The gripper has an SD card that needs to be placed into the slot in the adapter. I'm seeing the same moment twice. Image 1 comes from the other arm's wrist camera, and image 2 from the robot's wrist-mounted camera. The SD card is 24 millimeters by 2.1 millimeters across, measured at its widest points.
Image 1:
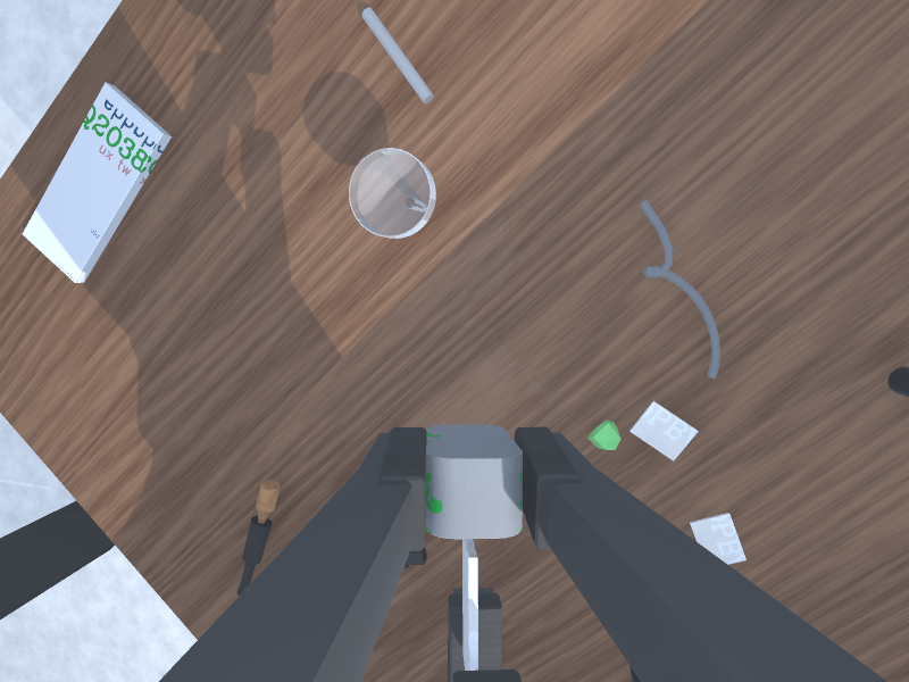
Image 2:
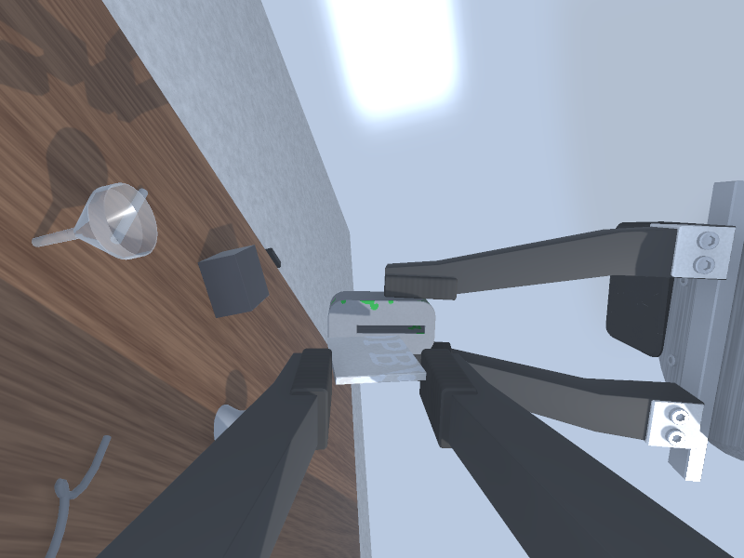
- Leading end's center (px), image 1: [469, 541]
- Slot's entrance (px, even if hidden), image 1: [472, 511]
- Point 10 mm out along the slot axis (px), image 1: [472, 554]
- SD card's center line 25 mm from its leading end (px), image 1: [469, 647]
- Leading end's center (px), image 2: [363, 339]
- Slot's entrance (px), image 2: [390, 329]
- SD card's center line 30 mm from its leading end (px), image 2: [380, 375]
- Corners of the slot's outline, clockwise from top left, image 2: [356, 325], [424, 325], [424, 333], [356, 333]
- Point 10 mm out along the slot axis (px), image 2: [393, 338]
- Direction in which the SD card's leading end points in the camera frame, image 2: [-0.17, -0.18, 0.97]
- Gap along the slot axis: 0.0113 m
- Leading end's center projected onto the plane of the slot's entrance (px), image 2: [362, 329]
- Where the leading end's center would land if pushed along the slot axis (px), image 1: [469, 497]
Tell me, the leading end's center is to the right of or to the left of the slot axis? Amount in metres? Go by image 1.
Left, 0.0008 m
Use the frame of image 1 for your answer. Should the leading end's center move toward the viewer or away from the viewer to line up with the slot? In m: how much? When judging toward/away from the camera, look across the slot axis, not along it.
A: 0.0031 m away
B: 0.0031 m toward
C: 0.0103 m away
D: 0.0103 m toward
D
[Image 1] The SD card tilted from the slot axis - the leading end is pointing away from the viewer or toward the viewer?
Away
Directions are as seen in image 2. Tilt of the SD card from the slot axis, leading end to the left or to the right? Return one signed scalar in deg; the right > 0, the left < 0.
-6
